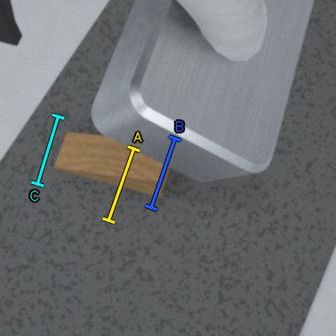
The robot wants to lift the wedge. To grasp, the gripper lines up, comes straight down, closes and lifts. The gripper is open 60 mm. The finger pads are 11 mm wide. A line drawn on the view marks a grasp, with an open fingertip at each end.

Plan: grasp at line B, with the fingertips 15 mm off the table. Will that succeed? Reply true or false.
true
